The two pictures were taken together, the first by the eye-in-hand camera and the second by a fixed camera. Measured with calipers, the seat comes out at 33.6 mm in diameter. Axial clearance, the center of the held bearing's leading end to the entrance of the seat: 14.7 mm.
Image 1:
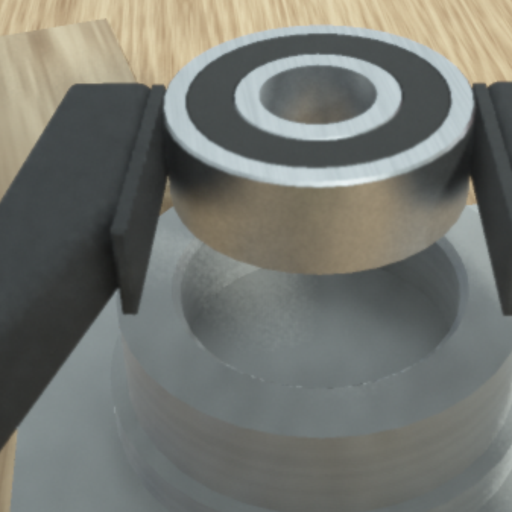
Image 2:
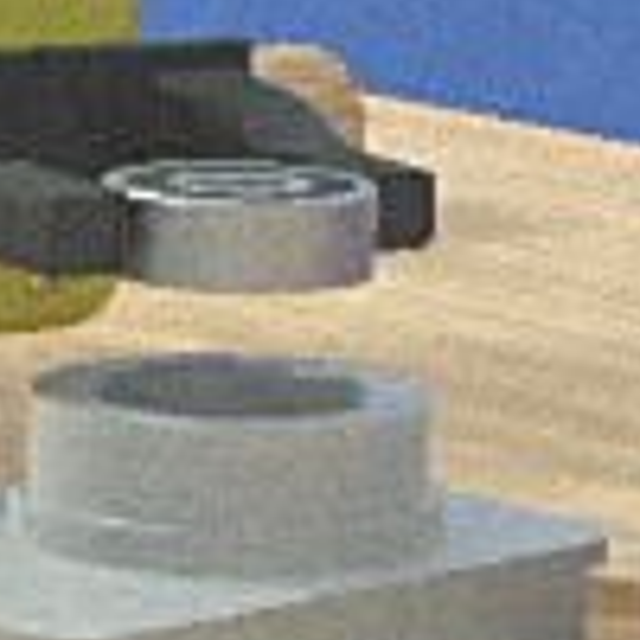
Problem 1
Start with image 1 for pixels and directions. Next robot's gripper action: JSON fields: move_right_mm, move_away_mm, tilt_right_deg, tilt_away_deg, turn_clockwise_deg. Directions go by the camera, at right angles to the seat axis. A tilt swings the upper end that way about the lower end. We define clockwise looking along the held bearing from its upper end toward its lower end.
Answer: {"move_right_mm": 0.0, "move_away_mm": 0.1, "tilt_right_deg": 0, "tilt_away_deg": 0, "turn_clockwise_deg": 0}
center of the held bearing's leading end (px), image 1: (318, 177)
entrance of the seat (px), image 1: (319, 277)
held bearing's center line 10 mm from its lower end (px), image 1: (317, 100)
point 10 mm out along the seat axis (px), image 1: (319, 210)
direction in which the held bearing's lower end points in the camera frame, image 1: [0.03, 0.85, 0.52]
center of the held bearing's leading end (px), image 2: (236, 271)
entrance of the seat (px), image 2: (233, 390)
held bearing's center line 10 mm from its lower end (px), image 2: (239, 189)
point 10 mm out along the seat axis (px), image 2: (235, 309)
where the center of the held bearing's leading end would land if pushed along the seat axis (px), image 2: (232, 390)
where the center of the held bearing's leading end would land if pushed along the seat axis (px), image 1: (319, 277)

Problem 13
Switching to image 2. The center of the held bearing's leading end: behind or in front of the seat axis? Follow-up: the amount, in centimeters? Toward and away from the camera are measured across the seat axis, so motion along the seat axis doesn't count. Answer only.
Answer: behind, 0.01 cm

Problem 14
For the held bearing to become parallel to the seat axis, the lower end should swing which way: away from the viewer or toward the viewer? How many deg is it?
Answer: 0°
